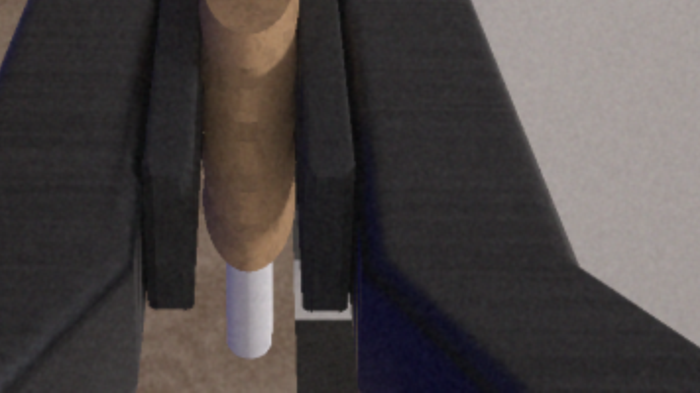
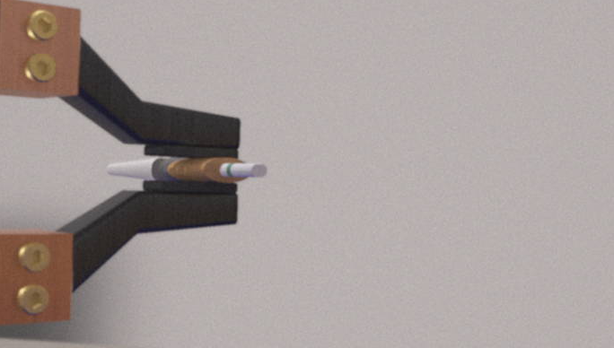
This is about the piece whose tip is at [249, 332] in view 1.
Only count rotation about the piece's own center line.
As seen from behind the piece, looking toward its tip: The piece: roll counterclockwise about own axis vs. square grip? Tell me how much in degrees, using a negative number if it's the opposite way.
0
